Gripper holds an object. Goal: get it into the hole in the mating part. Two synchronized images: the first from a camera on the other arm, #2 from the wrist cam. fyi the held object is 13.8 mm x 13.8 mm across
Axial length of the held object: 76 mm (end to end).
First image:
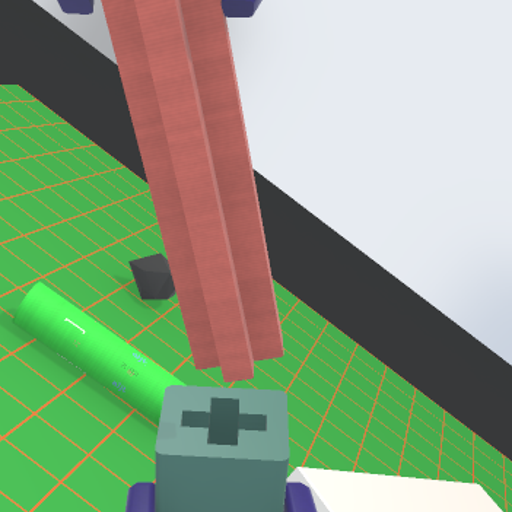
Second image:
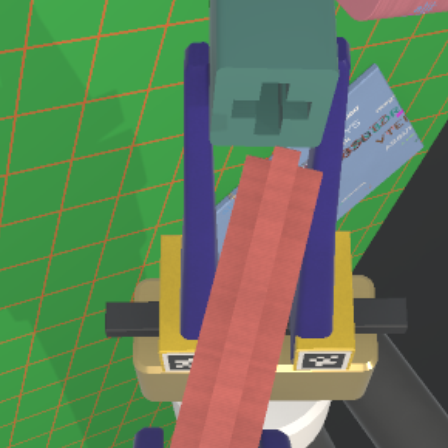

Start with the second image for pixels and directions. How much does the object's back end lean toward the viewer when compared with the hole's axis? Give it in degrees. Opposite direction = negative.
-3
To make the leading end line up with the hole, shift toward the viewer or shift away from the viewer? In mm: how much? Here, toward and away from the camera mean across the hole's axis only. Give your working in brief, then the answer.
The second image: leading end at (283, 168), hole at (271, 109)
The first image: leading end at (240, 356), hole at (223, 420)
Let g be the gap along the axis, d the offset away from the second image's camera, and s the offset to the right in the second image
s ≈ 1.9 mm
In the second image it looks 10.1 mm out along the axis: 0.78 g + 0.63 d = 10.1
In the first image it looks 10.2 mm out along the axis: 0.84 g - 0.54 d + 0.08 s = 10.2
Solving: g = 12.4 mm, d = 0.7 mm
=> Toward, 0.7 mm
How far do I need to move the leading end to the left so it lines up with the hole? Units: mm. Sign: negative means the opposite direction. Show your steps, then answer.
Leading end at (283, 168), hole at (271, 109)
Gap along the axis ≈ 12.4 mm
Pushed straight in, it lands at (281, 111)
Its miss has a component of 10.6 px to the right
Scale that way ≈ 5.52 px/mm
Offset = 10.6 / 5.52 = 1.9 mm
=> 1.9
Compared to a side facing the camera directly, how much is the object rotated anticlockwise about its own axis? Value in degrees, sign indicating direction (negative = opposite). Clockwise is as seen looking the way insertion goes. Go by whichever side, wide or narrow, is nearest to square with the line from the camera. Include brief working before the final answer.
Across its leading end, its midline runs from (245, 160) to (321, 177)
Square to the camera, that would run from (245, 160) to (321, 177)
So it's rolled about 0°
=> 0
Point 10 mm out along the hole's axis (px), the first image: (226, 368)
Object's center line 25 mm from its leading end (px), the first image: (208, 209)
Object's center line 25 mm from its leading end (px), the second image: (252, 293)
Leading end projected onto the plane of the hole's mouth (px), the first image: (235, 422)
